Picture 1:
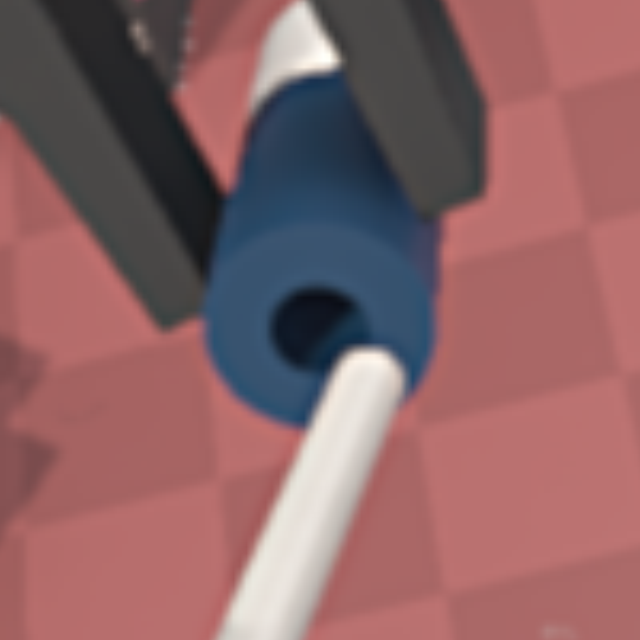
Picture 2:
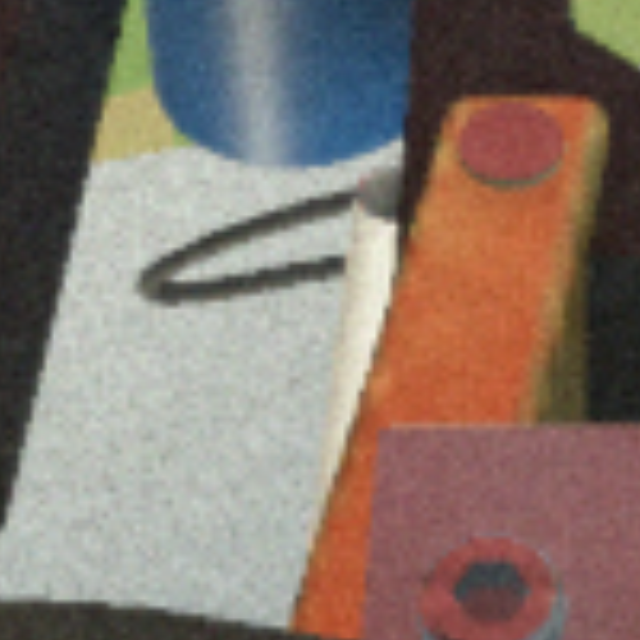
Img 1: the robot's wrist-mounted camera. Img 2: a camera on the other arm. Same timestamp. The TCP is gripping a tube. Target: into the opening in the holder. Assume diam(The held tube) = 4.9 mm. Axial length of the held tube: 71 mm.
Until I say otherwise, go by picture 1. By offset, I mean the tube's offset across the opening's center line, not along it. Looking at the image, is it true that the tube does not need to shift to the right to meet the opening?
Yes

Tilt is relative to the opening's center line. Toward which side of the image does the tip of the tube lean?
Right

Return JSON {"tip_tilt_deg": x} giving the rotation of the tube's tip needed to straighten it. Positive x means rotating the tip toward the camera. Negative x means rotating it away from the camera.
{"tip_tilt_deg": -2}

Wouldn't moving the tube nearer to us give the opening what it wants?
No

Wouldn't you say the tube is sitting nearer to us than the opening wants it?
Yes

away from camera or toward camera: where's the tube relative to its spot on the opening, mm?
toward camera, 2.5 mm
